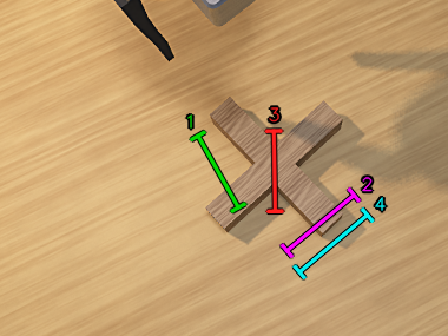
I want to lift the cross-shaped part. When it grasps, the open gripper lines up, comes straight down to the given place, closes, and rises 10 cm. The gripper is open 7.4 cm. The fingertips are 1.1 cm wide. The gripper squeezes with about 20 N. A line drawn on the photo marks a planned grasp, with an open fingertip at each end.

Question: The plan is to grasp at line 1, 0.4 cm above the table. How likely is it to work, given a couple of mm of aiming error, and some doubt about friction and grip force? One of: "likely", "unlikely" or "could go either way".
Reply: unlikely
